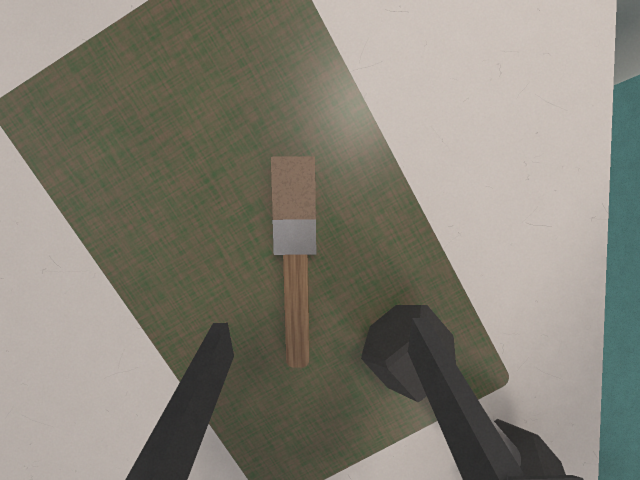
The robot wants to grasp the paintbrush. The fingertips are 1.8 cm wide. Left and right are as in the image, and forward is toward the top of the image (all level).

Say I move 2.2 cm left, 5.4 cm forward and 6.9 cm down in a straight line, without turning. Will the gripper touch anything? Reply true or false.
false
